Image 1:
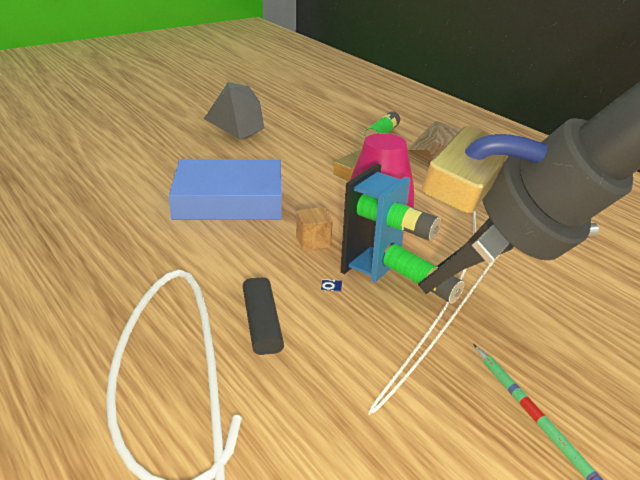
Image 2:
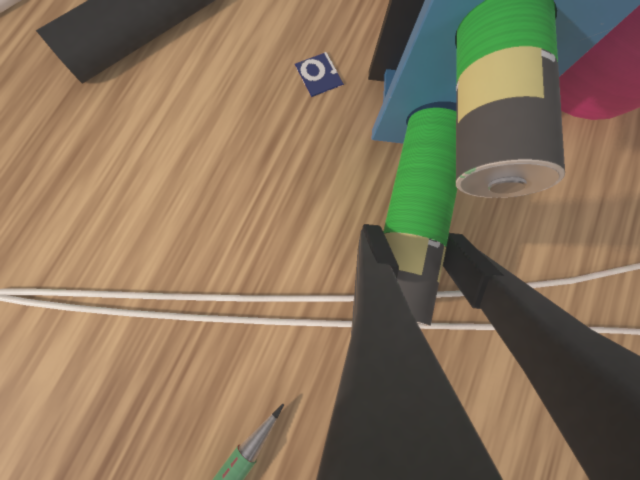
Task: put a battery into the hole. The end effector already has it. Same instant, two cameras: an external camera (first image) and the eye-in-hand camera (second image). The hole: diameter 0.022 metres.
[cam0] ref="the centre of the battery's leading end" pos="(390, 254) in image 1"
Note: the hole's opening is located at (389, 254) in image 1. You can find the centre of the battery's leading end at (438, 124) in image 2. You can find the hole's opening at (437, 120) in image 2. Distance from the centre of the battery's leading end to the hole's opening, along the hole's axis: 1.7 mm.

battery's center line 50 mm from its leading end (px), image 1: (437, 281)
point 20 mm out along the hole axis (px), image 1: (409, 262)
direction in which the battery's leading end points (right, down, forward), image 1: [-0.71, -0.43, 0.56]
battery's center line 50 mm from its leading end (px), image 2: (409, 258)
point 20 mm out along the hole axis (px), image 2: (436, 171)
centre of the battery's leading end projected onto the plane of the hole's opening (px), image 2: (438, 120)
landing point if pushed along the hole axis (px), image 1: (389, 253)
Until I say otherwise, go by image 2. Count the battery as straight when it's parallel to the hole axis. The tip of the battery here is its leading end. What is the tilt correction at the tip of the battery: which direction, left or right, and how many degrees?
Left, 9°
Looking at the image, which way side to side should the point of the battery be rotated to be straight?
Left
